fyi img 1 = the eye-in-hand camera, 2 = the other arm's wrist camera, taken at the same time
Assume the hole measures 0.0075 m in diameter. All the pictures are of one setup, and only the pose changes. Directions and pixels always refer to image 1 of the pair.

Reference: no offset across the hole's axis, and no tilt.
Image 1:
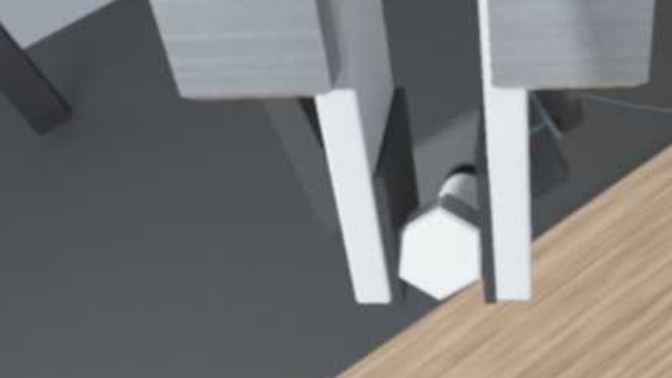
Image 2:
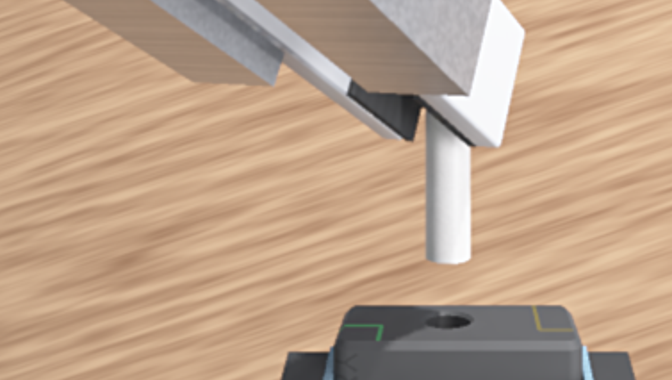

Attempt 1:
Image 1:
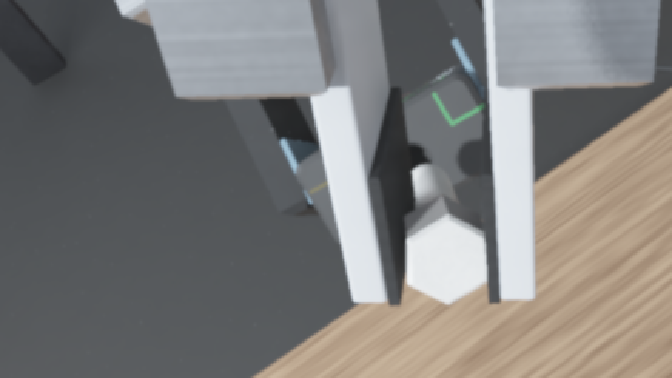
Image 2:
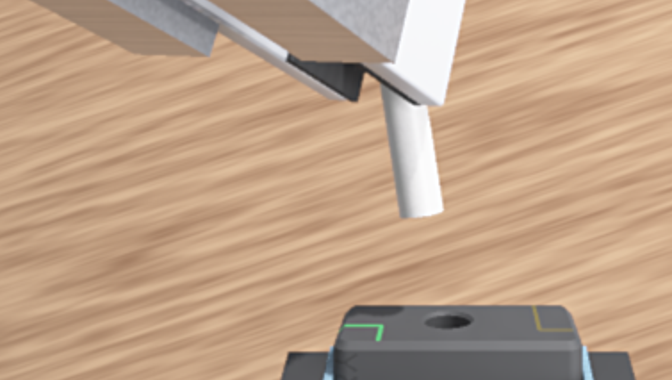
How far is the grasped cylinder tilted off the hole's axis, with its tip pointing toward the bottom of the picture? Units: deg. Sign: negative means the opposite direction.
0

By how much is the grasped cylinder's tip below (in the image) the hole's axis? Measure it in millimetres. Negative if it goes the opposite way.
0

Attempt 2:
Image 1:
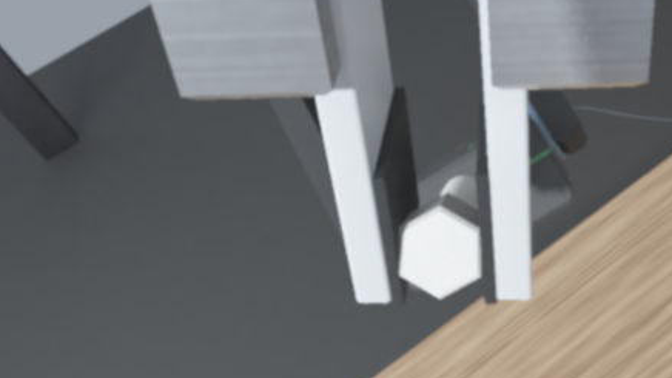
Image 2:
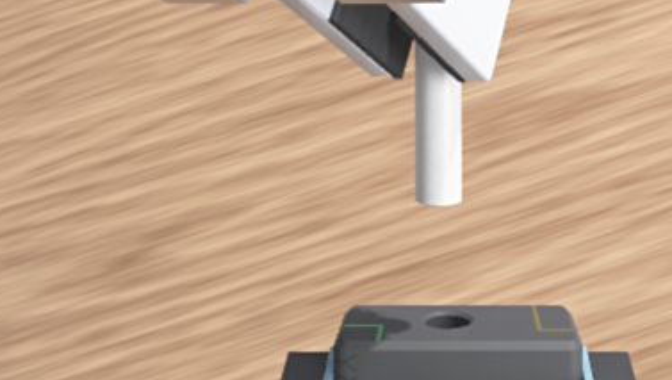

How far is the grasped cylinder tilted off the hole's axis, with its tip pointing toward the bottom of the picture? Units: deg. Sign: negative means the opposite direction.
0

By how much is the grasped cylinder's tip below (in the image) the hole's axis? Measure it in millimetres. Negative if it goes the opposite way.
-6
